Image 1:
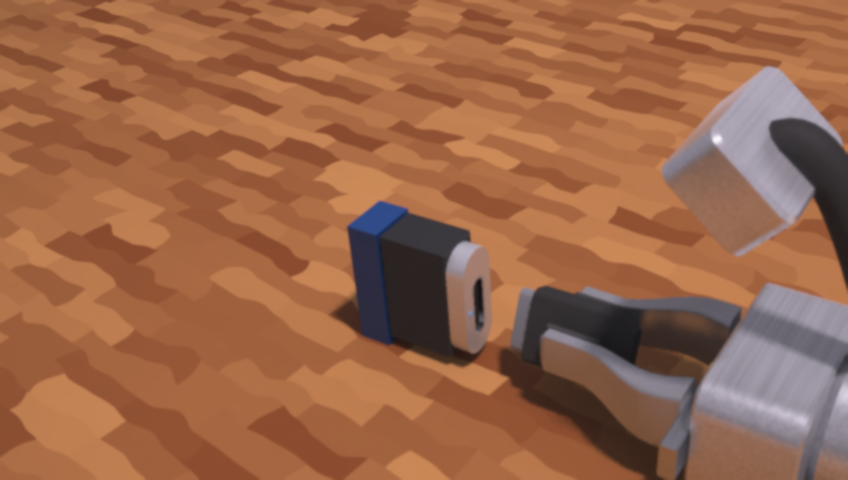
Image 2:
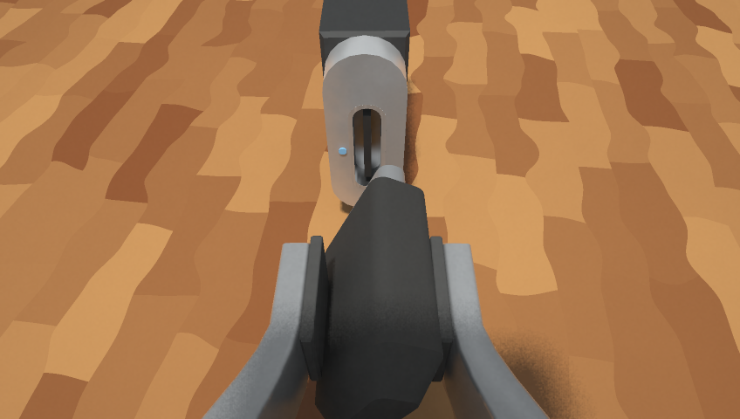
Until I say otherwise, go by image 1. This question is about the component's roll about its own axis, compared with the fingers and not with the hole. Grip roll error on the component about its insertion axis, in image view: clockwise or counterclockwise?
clockwise

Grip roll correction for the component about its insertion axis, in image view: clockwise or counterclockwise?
counterclockwise

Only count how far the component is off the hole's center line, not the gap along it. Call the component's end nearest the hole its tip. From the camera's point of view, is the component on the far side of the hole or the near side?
The far side

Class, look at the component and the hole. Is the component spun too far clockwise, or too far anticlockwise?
clockwise
